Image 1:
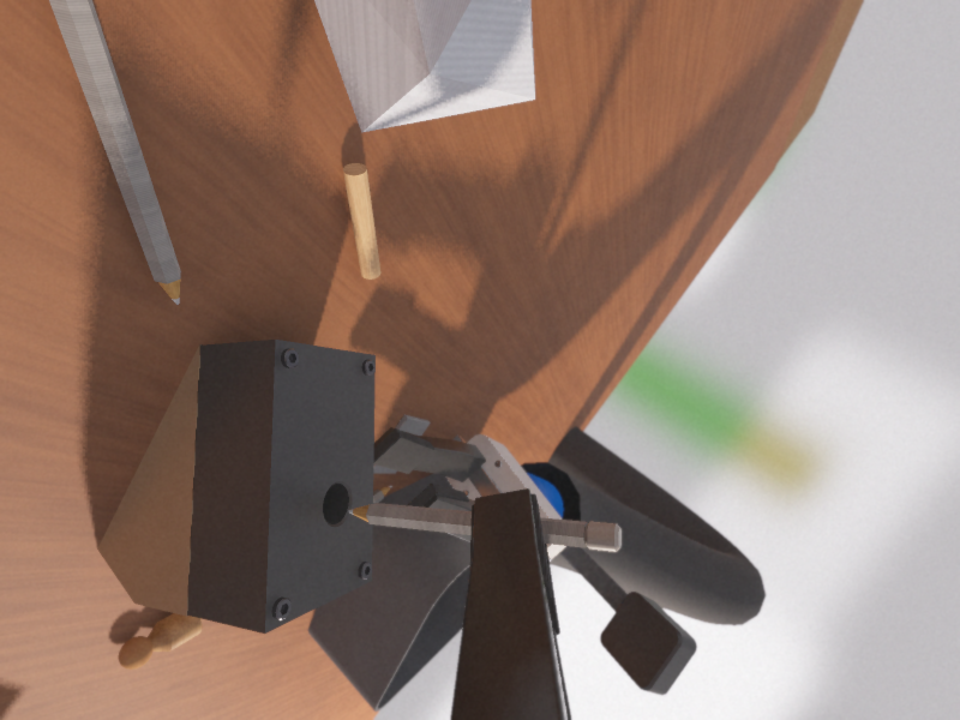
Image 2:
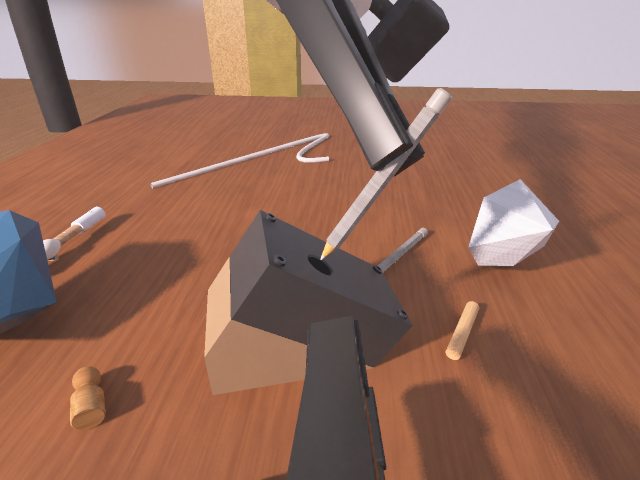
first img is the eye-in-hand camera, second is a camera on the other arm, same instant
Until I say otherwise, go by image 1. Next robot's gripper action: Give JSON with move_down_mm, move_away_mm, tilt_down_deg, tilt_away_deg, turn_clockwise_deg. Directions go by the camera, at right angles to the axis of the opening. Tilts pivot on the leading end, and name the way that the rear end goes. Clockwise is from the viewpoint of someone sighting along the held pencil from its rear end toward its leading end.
{"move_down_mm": -2.1, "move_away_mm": -2.2, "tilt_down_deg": 0, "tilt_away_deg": 0, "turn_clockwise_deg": 0}
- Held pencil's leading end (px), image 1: (349, 510)
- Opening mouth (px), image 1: (338, 503)
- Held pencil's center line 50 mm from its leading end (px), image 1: (476, 523)
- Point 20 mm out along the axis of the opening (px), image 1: (384, 508)
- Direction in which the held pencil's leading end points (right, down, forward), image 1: [-0.91, 0.04, 0.41]
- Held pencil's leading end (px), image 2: (321, 259)
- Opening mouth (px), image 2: (320, 264)
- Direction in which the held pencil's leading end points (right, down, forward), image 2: [-0.55, 0.76, 0.34]
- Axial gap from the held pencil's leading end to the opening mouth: 3.6 mm
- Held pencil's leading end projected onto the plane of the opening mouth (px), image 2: (317, 264)
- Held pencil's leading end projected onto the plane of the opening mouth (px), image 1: (341, 510)
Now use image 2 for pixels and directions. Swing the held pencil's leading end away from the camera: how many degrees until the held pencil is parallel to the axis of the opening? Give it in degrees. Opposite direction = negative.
0
